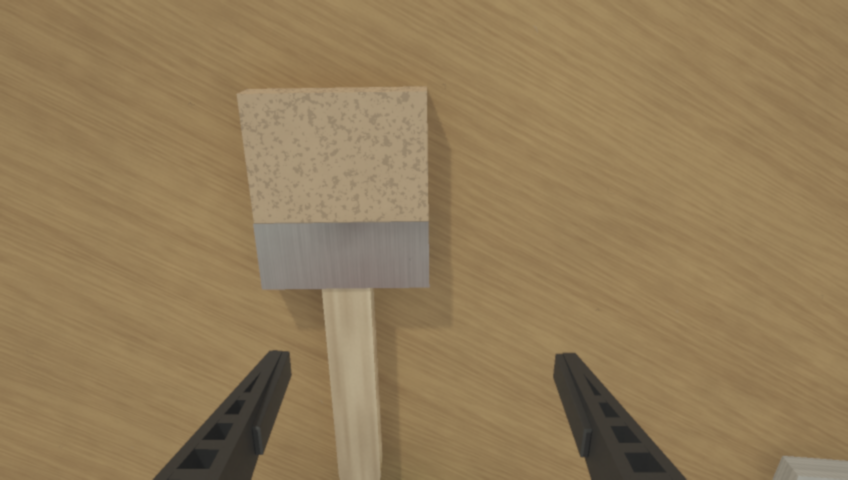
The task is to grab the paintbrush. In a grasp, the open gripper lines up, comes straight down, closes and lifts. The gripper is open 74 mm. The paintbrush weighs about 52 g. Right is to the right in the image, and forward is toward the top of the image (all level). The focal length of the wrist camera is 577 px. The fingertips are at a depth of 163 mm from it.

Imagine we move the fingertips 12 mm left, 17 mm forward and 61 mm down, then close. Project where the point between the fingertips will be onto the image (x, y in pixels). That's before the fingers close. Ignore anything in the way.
[390, 228]

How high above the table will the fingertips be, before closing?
6 mm

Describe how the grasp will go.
A finger hits the paintbrush on the way in.

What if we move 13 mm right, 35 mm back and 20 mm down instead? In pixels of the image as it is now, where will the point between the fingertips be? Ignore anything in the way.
[460, 417]

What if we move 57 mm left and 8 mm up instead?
[210, 381]

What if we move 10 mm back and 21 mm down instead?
[422, 352]

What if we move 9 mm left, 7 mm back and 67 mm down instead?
[401, 282]
